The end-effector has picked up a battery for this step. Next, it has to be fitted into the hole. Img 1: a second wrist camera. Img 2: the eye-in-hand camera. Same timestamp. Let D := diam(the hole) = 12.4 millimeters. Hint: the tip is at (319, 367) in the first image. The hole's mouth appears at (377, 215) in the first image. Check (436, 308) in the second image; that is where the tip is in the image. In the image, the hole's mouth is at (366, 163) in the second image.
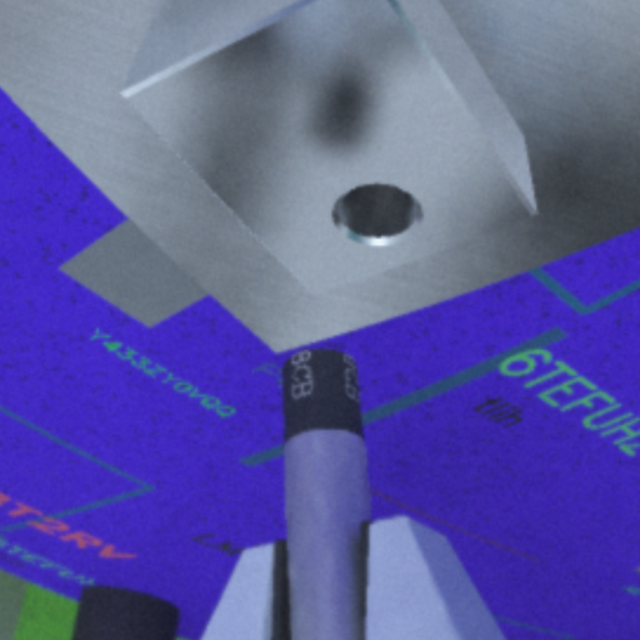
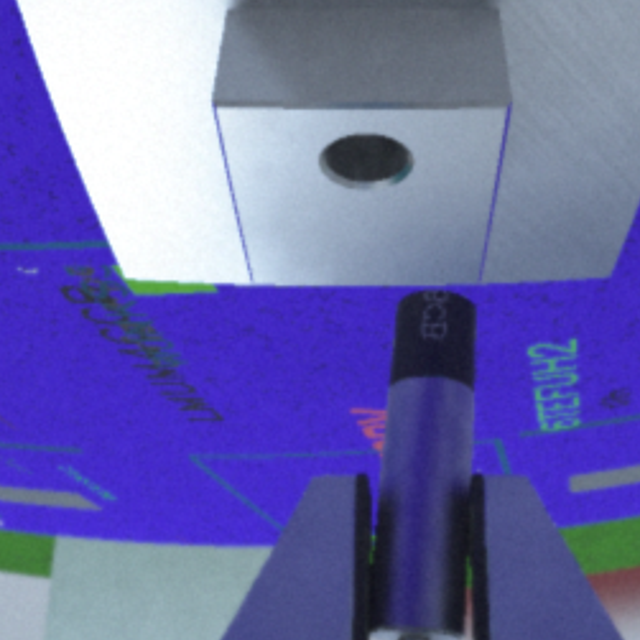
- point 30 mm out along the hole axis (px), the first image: (372, 380)
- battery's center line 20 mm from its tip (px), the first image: (327, 495)
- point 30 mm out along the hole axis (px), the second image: (367, 346)
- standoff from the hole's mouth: 25 mm
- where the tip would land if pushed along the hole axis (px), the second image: (428, 160)
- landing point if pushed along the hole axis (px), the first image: (330, 236)

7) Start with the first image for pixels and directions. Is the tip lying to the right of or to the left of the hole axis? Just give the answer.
left

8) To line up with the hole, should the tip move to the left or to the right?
right

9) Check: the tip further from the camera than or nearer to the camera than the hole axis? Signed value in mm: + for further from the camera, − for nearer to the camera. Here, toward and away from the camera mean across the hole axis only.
+6

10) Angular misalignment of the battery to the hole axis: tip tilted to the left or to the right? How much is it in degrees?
7 degrees left

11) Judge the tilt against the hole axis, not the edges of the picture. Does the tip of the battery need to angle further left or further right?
Further right
